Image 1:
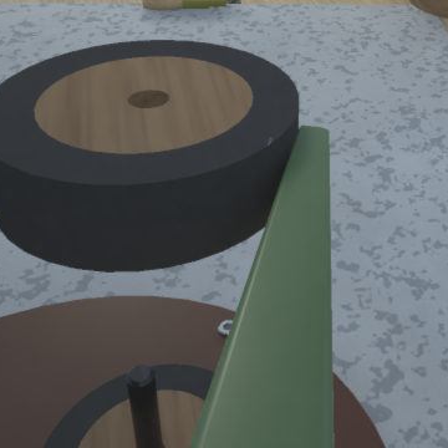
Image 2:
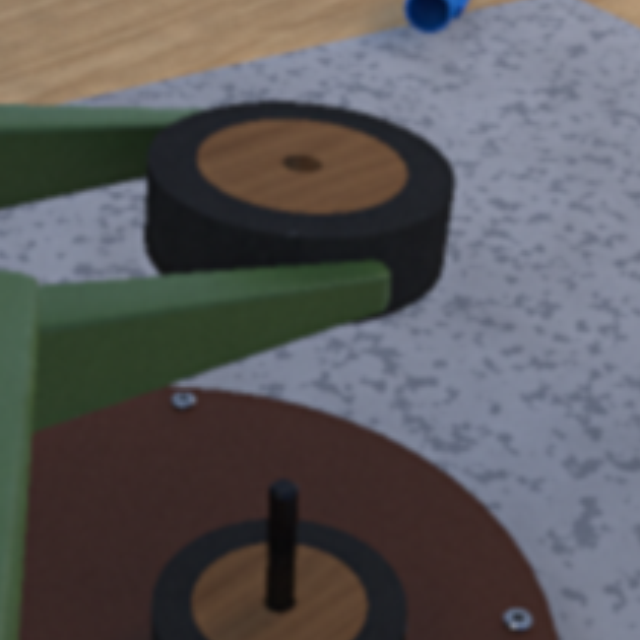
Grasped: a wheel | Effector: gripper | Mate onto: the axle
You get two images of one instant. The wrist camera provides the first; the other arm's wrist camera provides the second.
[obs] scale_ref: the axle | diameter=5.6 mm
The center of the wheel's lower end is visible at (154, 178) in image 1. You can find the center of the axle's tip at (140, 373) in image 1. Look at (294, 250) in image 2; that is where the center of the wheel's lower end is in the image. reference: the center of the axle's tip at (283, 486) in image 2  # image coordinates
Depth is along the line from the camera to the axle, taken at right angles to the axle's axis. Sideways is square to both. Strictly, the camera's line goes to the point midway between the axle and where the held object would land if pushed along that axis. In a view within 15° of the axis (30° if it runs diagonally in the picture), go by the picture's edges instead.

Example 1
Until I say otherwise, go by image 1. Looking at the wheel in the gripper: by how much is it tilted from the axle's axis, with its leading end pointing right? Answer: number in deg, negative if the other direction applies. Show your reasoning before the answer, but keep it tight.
Leading end at (154, 178)
10 mm back along its center line: (151, 127)
If it were straight, that would be at (150, 129)
The difference has a component of 1.2 px right
At about 6.53 px/mm, that's 1.2 / 6.53 = 0.2 mm
Its upper end leans asin(0.2 / 10) = 1° that way, so its leading end points left
Answer: -1

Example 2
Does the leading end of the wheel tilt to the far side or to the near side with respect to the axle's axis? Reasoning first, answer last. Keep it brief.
Leading end at (154, 178)
10 mm back along its center line: (151, 127)
If it were straight, that would be at (150, 129)
The difference has a component of 1.7 px to the far side
At about 3.33 px/mm, that's 1.7 / 3.33 = 0.5 mm
Its upper end leans asin(0.5 / 10) = 3° that way, so its leading end points to the near side
Answer: near side

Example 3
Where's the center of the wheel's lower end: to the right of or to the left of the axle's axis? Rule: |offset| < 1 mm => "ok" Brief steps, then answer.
Leading end at (154, 178), axle at (140, 373)
Gap along the axis ≈ 54.0 mm
Pushed straight on, it lands at (175, 388)
Its miss has a component of 33.3 px right
Scale that way ≈ 5.25 px/mm
Offset = 33.3 / 5.25 = 6.3 mm
Answer: right

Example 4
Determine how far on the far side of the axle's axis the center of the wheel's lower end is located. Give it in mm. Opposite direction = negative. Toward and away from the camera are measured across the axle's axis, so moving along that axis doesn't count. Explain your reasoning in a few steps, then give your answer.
Image 1: leading end at (154, 178), axle at (140, 373)
Image 2: leading end at (294, 250), axle at (283, 486)
Let g be the gap along the axis, d the offset away from image 1's camera, and s the offset to the right in image 1
s ≈ 6.4 mm
In image 1 it looks 29.9 mm out along the axis: 0.64 g + 0.77 d - 0.02 s = 29.9
In image 2 it looks 0.2 mm across the axis (right is positive): 0.71 d + 0.7 s = 0.2
Solving: g = 54.2 mm, d = -6.0 mm
Answer: -6.0
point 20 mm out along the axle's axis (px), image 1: (131, 304)
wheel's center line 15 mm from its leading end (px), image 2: (302, 165)
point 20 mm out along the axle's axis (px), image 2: (287, 394)
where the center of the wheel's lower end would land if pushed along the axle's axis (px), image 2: (284, 517)

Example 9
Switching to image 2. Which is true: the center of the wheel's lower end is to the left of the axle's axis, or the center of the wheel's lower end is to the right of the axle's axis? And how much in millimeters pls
right, 0.2 mm

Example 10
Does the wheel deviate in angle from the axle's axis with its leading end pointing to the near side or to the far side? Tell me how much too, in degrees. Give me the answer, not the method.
near side, 1°
